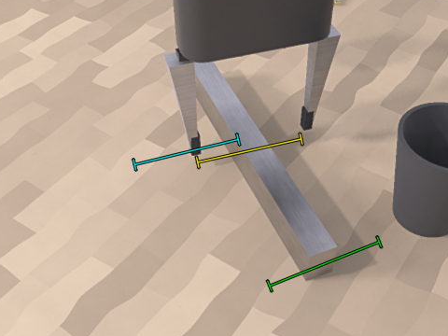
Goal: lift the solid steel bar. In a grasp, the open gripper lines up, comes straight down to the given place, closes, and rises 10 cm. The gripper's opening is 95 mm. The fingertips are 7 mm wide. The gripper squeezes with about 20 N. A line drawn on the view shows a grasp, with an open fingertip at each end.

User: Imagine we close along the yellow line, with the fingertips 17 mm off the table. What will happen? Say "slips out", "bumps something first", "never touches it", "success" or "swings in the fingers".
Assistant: success
